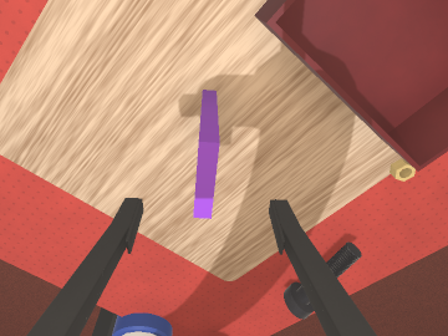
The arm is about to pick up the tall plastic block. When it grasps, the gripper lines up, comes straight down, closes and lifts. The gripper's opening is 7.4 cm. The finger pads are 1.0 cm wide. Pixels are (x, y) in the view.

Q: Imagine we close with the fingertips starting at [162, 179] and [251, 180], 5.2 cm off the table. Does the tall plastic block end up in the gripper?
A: Yes
